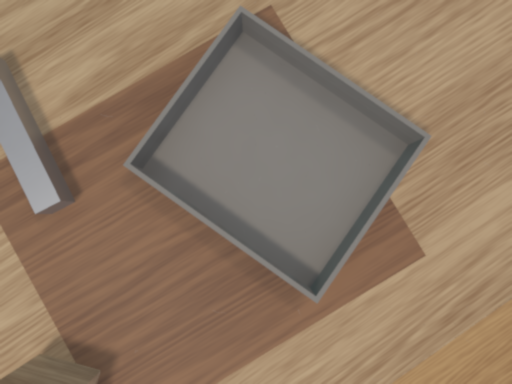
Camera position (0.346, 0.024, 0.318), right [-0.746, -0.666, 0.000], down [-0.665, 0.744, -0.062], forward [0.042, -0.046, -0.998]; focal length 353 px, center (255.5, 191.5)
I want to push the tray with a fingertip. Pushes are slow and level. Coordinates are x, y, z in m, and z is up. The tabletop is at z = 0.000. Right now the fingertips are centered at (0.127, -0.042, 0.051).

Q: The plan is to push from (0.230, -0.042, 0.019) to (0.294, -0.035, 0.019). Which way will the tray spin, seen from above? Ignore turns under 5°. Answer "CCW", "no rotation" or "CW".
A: no rotation
